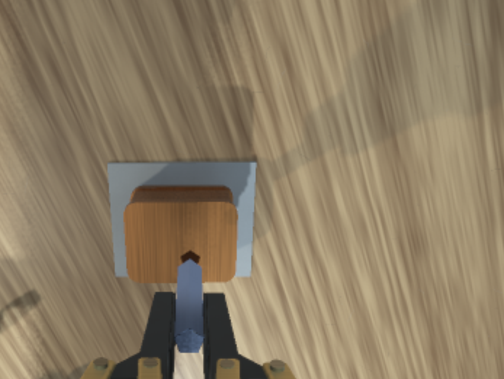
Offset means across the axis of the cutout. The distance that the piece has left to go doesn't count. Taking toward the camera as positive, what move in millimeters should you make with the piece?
-12 mm
